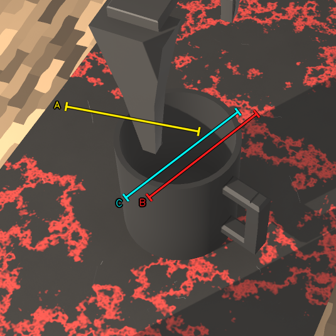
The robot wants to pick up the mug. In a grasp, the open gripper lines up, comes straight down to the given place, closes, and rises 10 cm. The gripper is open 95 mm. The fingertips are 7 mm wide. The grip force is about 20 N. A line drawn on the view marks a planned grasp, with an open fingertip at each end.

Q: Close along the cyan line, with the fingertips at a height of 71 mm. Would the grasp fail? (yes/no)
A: no
